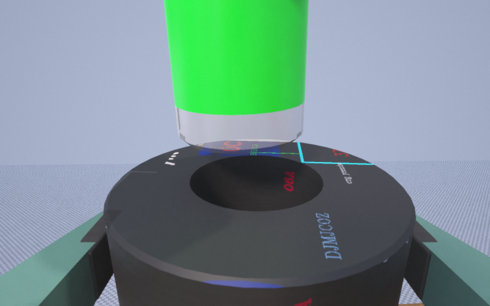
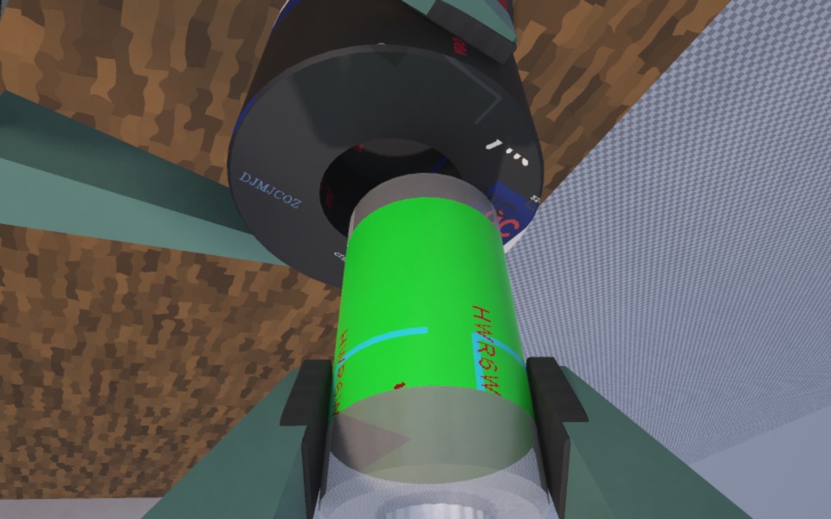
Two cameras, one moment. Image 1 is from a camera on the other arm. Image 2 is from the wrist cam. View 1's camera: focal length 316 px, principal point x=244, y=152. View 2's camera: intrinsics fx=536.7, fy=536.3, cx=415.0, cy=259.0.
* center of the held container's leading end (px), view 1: x=241, y=134
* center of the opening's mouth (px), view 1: x=256, y=177
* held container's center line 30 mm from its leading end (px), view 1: x=237, y=37
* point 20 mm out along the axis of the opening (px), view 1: x=256, y=116
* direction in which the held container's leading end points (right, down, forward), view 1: [0.03, 0.94, 0.35]
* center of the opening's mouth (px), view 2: x=392, y=200
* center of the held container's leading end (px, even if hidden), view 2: x=423, y=228
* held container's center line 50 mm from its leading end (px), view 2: x=429, y=389
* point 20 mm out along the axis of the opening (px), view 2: x=391, y=249
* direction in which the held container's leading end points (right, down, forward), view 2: [-0.01, -0.71, 0.70]
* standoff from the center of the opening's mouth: 1.24 cm
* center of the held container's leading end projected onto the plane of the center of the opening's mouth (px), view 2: x=422, y=199
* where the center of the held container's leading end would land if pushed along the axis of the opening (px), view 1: x=241, y=169
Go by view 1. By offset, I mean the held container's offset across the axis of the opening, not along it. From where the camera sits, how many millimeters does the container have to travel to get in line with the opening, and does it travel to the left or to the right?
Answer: 4.9 mm, to the right
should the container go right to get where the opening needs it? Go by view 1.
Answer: yes
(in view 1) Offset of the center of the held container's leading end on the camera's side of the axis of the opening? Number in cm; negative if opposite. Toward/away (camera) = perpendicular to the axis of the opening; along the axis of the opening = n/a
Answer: -0.72
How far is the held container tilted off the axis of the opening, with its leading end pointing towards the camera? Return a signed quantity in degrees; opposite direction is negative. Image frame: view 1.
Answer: -1
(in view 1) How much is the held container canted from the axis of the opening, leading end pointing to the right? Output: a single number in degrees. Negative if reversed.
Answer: 1
